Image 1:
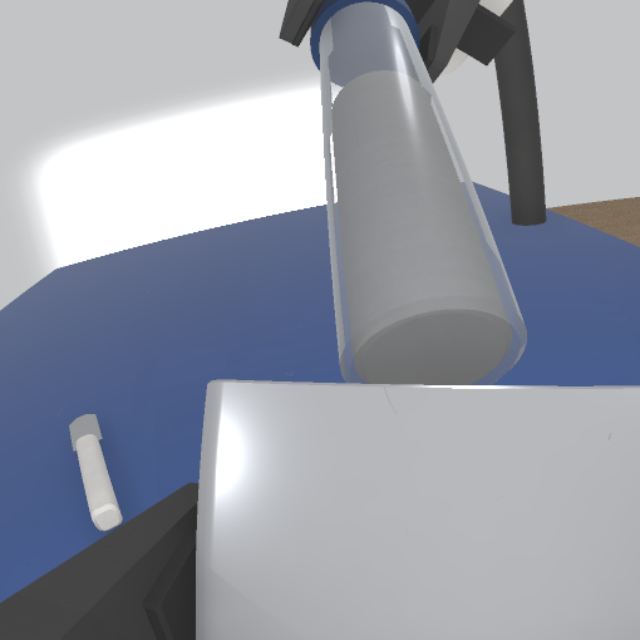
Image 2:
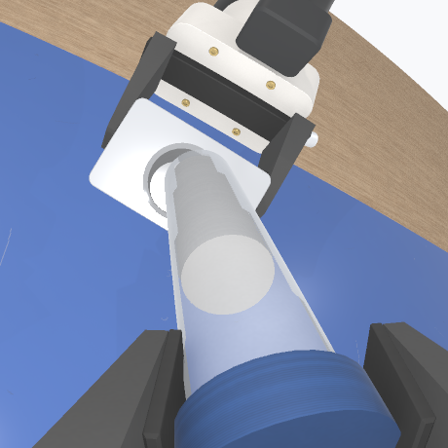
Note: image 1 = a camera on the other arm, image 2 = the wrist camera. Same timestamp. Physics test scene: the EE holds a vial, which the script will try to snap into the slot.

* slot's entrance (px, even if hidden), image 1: [473, 414]
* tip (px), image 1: [436, 364]
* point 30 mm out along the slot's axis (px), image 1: [473, 224]
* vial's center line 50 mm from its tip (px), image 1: [390, 156]
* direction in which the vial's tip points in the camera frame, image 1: [0.17, 0.80, -0.57]
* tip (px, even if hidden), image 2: [198, 182]
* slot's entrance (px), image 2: [182, 182]
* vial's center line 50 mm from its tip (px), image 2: [217, 243]
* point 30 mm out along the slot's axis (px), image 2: [187, 177]
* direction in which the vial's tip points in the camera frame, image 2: [-0.16, -0.38, 0.91]
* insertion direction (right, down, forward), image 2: [-0.16, 0.00, 0.99]
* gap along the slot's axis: 6.5 mm
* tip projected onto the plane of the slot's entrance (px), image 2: [197, 183]
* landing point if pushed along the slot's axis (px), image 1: [435, 410]
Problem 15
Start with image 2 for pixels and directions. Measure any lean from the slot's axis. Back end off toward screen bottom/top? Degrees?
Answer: Toward screen bottom, 22°
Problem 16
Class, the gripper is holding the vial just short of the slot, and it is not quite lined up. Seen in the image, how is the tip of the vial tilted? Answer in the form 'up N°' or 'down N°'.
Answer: up 22°
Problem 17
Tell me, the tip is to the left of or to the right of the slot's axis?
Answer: right
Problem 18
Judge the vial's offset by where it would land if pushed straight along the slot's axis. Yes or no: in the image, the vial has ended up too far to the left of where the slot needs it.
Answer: No
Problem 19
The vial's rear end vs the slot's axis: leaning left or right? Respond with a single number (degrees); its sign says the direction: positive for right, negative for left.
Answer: 1
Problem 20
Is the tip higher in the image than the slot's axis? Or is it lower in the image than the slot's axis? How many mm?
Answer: lower, 0.4 mm
